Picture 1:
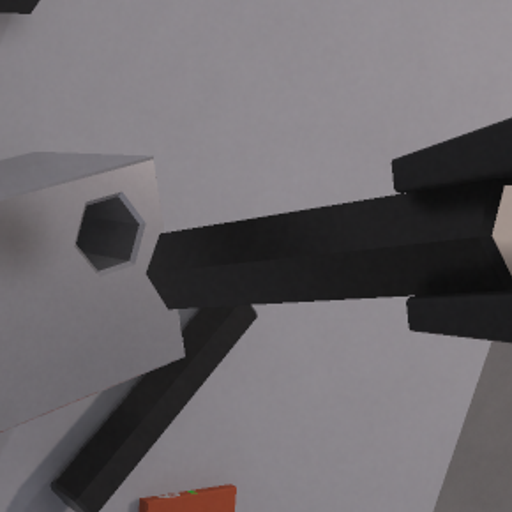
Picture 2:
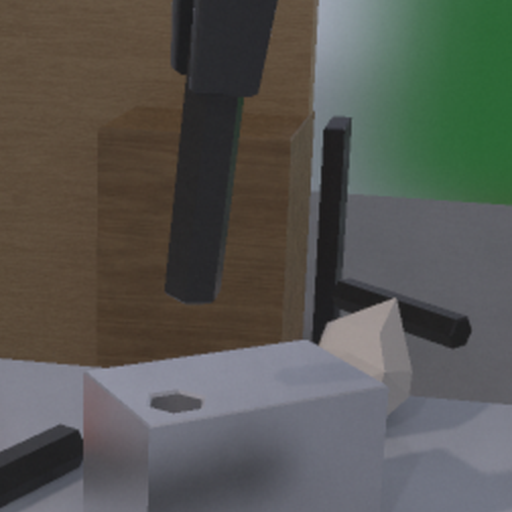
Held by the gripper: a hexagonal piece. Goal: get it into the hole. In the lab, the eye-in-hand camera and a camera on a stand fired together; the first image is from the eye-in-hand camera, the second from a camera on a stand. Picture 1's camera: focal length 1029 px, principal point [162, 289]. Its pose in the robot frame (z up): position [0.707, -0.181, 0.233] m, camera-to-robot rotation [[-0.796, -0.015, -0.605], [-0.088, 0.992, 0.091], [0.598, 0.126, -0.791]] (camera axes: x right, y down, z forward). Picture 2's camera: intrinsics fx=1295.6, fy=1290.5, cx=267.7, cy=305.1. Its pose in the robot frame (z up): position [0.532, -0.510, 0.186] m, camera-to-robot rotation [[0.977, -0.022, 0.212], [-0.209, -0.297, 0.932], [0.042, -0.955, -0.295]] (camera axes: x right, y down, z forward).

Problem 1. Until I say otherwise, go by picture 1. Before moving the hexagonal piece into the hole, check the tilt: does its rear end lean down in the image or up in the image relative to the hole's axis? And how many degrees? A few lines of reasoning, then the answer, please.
Tip at [178, 270]
50 mm back along its center line: [373, 248]
If it were straight, that would be at [382, 307]
The difference has a component of 56.2 px up in the image
At about 6.74 px/mm, that's 56.2 / 6.74 = 8.3 mm
Its rear end leans asin(8.3 / 50) = 10° that way, so its tip points down in the image
Final answer: up, 10°

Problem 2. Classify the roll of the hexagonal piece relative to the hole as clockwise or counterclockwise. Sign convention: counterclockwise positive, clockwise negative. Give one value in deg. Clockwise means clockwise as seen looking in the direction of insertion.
-11

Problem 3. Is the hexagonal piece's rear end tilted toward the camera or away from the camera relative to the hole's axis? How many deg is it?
toward, 4°

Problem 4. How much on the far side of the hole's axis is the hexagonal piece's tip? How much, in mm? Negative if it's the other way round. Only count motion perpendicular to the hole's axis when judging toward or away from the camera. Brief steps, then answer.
Picture 1: tip at [178, 270], hole at [110, 234]
Picture 2: tip at [192, 294], hole at [176, 401]
Let g be the gap along the axis, d the offset away from picture 1's camera, and s the offset downward in picture 1
s ≈ 4.9 mm
In picture 1 it looks 13.5 mm out along the axis: 0.56 g + 0.83 d - 0.02 s = 13.5
In picture 2 it looks 29.8 mm out along the axis: 0.93 g - 0.02 d + 0.37 s = 29.8
Solving: g = 30.0 mm, d = -3.9 mm
Final answer: -3.9

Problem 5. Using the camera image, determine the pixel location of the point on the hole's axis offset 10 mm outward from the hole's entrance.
[138, 238]

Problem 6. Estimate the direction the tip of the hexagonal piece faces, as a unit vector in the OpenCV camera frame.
[-0.56, 0.05, 0.82]

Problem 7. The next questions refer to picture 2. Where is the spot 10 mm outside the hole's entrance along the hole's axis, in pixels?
[176, 367]

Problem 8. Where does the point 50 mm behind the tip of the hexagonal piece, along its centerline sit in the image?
[211, 124]

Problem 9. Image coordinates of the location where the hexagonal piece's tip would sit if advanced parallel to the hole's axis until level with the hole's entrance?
[189, 394]

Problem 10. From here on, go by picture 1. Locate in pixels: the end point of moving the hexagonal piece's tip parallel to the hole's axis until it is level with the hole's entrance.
[91, 254]

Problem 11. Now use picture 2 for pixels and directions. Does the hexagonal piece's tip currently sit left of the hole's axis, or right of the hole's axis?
right

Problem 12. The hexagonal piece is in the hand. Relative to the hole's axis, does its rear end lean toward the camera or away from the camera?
toward
